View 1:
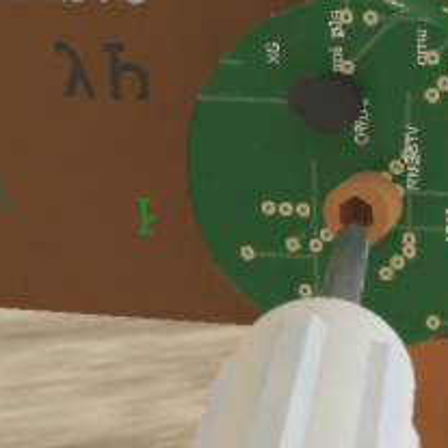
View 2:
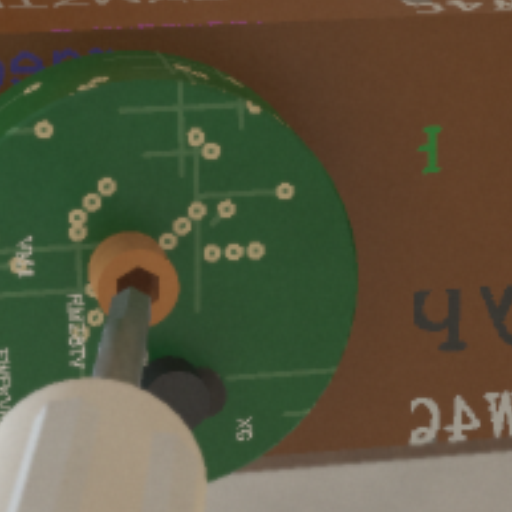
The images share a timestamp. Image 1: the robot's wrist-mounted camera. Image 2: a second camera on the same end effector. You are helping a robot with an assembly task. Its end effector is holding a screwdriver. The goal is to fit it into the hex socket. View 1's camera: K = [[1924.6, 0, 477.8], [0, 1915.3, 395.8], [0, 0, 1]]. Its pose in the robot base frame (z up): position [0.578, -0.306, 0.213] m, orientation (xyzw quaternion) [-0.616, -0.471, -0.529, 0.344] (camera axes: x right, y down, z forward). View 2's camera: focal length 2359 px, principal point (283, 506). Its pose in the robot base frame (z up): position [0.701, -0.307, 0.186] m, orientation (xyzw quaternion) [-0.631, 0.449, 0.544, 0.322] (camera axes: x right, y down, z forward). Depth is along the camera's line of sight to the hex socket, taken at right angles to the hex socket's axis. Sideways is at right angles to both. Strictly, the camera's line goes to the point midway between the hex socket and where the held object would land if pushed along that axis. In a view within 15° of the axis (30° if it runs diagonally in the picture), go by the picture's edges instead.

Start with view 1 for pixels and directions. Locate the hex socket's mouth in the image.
(356, 214)
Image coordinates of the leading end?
(353, 238)
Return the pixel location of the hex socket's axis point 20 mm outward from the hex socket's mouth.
(304, 258)
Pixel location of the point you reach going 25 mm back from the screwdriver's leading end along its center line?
(338, 310)
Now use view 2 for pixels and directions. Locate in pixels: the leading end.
(131, 307)
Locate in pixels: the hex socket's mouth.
(138, 289)
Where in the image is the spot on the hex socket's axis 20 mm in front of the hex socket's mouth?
(175, 360)
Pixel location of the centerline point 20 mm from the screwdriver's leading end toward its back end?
(117, 375)
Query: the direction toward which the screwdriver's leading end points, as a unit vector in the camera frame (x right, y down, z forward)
[0.00, -0.36, 0.93]
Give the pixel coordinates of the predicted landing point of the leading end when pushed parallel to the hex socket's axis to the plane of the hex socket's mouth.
(118, 281)
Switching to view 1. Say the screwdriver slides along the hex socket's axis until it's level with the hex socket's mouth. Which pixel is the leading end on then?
(371, 222)
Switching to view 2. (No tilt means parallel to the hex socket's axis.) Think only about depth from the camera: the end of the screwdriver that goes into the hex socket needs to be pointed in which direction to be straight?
Toward the camera
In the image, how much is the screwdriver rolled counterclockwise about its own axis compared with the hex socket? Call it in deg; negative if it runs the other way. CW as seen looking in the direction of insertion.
0
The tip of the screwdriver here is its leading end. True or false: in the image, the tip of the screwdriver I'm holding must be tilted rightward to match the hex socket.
False
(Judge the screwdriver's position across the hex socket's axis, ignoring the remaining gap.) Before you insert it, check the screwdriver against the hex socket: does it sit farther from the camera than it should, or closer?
Closer
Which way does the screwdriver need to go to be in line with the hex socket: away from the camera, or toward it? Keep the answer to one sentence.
It needs to go away from the camera.
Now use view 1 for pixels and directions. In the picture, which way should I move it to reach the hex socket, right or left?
left
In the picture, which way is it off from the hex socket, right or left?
right
